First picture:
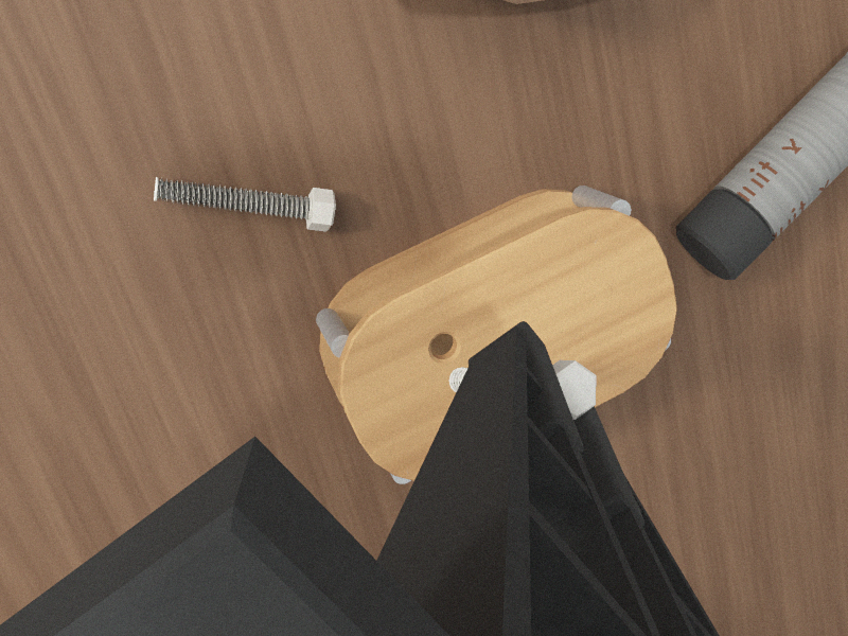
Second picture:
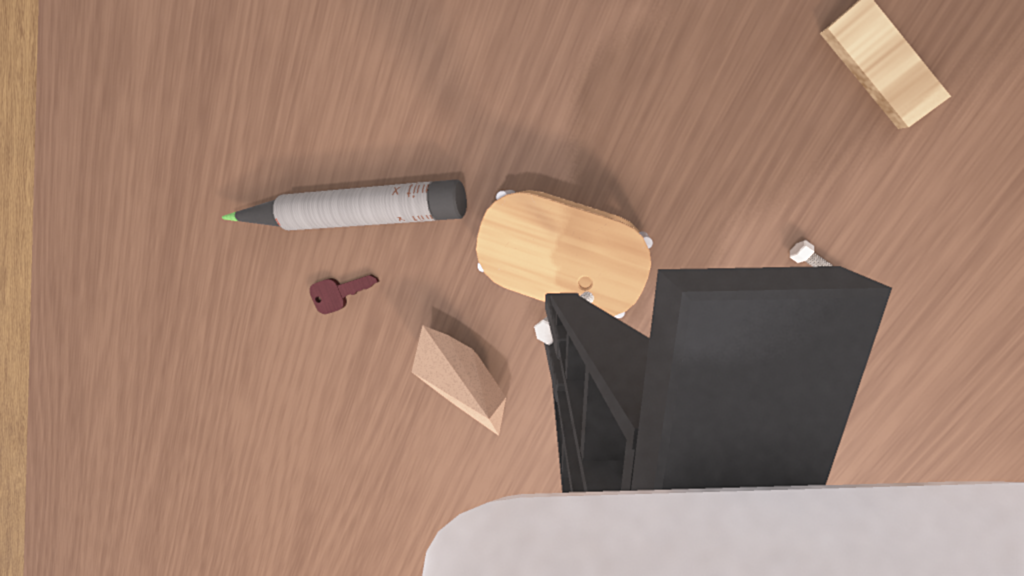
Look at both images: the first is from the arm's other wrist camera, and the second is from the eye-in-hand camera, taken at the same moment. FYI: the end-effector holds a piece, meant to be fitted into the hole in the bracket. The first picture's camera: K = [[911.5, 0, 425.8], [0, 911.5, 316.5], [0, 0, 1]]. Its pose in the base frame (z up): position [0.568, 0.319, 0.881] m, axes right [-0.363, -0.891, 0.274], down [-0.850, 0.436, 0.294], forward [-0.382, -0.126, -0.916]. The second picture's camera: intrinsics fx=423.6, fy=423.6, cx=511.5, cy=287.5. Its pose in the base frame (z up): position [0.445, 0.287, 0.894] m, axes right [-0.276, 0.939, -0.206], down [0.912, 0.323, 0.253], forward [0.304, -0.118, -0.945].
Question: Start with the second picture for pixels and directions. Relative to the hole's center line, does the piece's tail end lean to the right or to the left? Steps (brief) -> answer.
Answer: Tip at (588,297)
30 mm back along its center line: (553,325)
If it were straight, that would be at (584,321)
The difference has a component of 31.4 px to the left
At about 3.01 px/mm, that's 31.4 / 3.01 = 10.4 mm
Its tail end leans asin(10.4 / 30) = 20° that way, so its tip points to the right
Answer: Left
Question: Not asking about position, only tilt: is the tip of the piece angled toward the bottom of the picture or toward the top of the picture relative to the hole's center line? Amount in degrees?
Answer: 5° up
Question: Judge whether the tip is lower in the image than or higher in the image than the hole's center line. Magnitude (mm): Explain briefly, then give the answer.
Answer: Tip at (588,297), hole at (584,283)
Gap along the axis ≈ 17.4 mm
Pushed straight in, it lands at (589,286)
Its miss has a component of 2.8 px toward the bottom of the picture
Scale that way ≈ 2.23 px/mm
Offset = 2.8 / 2.23 = 1.3 mm
Answer: 1.3 mm lower
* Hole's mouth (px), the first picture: (444,347)
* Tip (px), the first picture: (459,380)
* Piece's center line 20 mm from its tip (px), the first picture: (518,385)
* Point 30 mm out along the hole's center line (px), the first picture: (495,403)
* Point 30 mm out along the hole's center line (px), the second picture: (581,302)
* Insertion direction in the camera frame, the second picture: [0.21, -0.25, 0.95]
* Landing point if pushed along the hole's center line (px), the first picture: (433,349)
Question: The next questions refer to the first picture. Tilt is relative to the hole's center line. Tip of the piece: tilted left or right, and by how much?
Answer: Left by 12°
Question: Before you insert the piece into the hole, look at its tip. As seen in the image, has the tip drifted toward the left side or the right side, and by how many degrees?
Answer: The left side, 12 degrees
